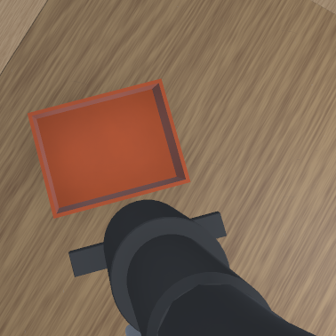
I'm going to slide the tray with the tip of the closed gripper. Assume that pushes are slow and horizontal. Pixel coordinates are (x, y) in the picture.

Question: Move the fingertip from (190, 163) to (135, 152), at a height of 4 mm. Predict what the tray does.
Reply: It slides along with almost no turn.
